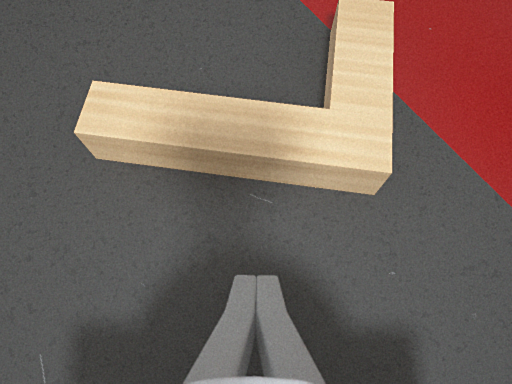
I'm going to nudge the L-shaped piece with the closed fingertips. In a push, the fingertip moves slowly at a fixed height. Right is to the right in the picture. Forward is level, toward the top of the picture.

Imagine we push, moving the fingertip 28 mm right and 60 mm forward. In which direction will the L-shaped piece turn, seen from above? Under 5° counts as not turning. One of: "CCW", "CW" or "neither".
CCW
